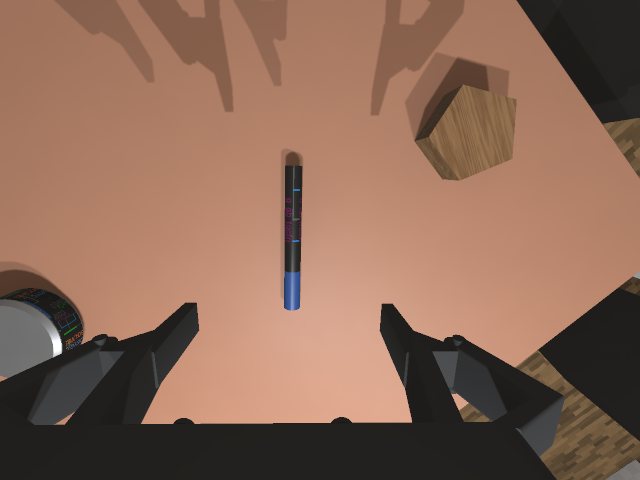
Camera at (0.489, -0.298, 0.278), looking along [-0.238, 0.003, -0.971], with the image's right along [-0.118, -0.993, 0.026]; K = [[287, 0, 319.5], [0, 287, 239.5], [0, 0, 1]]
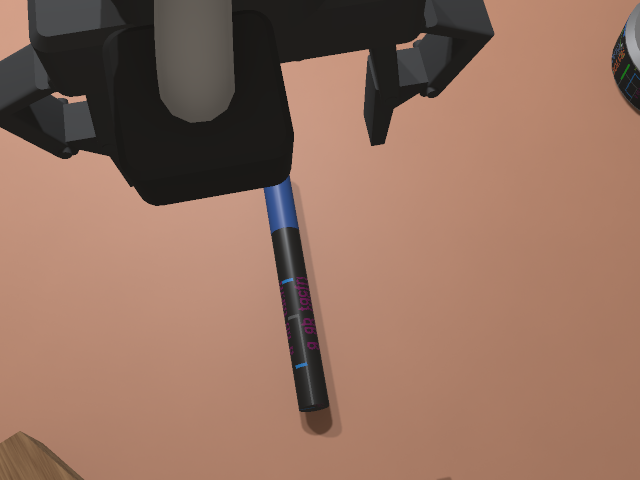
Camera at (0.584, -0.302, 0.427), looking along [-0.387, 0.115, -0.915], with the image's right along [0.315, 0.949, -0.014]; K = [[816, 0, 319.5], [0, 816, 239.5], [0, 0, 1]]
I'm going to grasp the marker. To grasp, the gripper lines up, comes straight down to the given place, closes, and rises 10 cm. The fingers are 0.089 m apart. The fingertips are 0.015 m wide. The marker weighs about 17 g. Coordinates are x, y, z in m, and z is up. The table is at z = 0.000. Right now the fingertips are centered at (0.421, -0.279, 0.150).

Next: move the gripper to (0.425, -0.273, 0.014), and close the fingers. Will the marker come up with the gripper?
No
